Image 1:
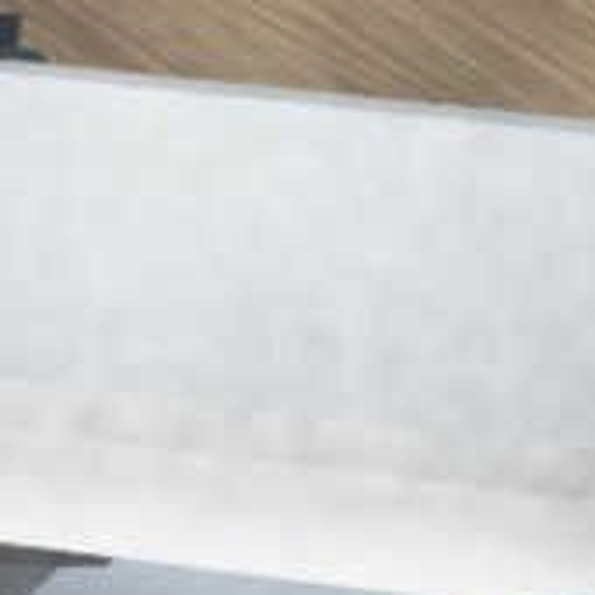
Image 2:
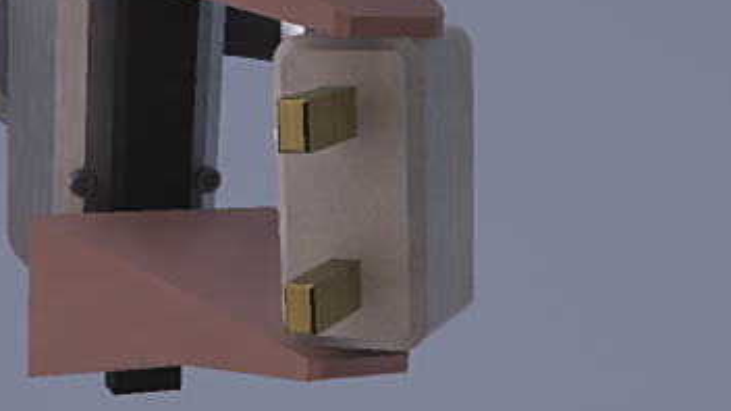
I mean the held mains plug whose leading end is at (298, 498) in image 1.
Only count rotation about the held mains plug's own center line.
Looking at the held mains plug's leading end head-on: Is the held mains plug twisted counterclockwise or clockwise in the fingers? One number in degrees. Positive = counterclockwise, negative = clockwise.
+8

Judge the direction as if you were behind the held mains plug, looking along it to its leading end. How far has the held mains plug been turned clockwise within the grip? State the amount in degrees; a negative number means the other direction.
+8

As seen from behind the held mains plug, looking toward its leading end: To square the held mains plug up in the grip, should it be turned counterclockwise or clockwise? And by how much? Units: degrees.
Counterclockwise, 8°

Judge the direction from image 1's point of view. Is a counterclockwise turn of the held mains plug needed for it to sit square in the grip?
Yes

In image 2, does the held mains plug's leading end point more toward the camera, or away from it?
Toward

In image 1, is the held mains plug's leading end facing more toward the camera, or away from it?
Away
